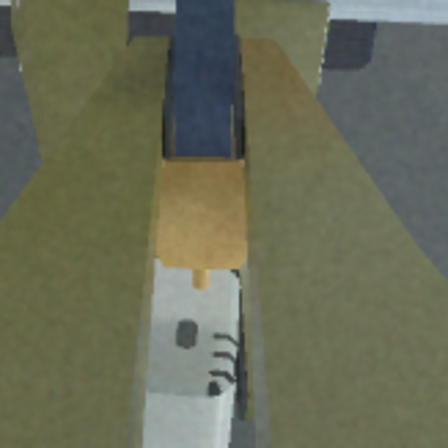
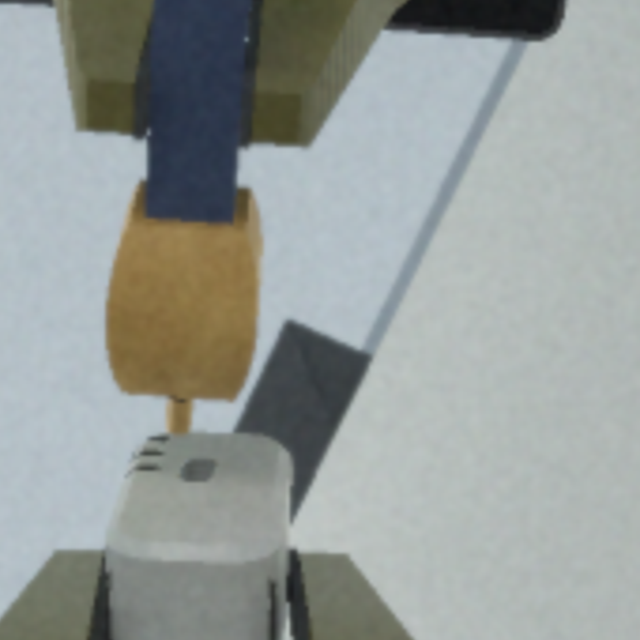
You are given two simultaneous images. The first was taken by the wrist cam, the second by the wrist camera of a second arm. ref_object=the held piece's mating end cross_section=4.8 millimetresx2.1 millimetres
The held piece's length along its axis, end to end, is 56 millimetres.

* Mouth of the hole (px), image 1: [186, 333]
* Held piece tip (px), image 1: [201, 280]
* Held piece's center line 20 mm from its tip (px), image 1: [203, 132]
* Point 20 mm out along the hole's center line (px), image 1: [197, 196]
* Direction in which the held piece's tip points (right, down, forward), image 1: [0.00, 0.95, 0.32]
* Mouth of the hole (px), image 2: [197, 469]
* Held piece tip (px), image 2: [179, 421]
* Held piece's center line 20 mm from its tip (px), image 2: [192, 187]
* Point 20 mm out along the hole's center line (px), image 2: [198, 239]
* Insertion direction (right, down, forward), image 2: [0.00, 0.91, 0.42]
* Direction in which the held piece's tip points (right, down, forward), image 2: [-0.06, 0.85, 0.52]
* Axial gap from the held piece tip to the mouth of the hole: 6 mm
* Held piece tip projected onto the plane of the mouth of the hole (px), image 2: [179, 484]
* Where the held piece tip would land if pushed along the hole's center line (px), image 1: [198, 316]

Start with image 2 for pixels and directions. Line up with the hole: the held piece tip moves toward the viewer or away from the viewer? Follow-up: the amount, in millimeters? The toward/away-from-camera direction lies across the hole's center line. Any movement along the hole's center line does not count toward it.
3 mm away

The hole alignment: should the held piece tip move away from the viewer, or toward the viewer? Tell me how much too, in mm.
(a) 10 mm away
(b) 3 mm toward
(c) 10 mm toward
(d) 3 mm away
d

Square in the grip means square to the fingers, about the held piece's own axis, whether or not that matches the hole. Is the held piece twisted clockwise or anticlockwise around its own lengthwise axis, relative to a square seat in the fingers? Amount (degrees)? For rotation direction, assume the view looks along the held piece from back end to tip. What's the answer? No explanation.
0°

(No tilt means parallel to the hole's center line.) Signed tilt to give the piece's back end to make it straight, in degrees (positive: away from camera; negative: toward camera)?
+6°

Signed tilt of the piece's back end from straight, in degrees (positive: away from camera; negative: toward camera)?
-6°

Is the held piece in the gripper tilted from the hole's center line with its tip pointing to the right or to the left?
Left

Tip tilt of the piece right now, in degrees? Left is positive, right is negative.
+3°

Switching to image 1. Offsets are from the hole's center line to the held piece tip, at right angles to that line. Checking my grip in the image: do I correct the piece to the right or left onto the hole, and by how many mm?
Left, 1 mm
